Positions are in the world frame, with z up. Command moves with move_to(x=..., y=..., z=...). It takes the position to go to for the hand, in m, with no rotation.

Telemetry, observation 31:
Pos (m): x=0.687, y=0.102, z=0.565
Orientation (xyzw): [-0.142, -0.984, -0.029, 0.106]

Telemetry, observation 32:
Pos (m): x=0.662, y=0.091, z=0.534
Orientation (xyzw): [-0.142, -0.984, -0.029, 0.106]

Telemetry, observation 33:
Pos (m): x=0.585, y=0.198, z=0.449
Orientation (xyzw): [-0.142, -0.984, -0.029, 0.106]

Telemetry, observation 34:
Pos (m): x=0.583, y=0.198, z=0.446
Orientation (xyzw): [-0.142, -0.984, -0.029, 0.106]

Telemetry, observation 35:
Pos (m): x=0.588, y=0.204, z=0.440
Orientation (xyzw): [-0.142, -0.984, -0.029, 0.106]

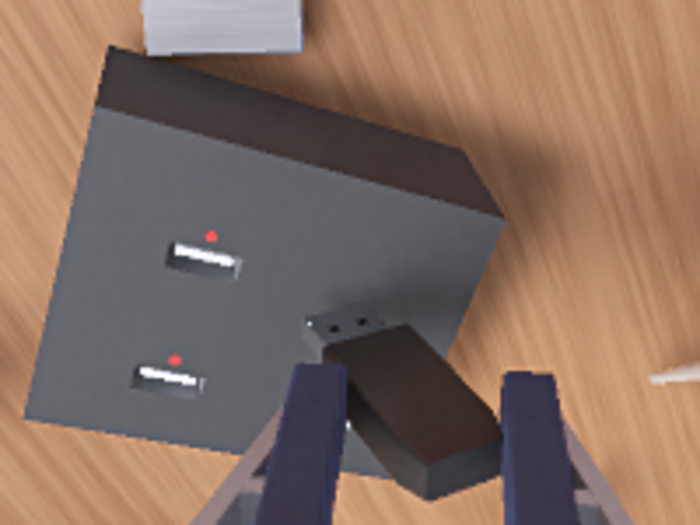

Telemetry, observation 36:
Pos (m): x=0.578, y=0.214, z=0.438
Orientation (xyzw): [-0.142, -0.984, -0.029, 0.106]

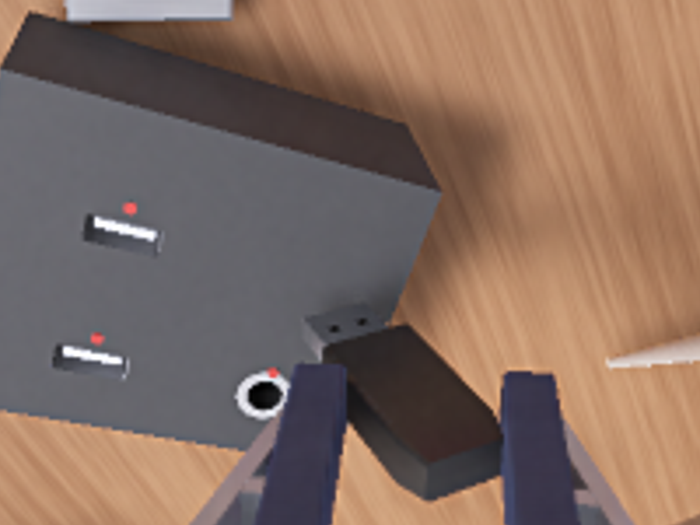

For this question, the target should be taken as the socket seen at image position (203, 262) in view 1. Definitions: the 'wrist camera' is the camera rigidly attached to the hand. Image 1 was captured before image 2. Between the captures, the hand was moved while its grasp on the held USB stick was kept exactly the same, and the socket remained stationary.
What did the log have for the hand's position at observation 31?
x=0.687, y=0.102, z=0.565

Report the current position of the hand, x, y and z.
x=0.578, y=0.214, z=0.438
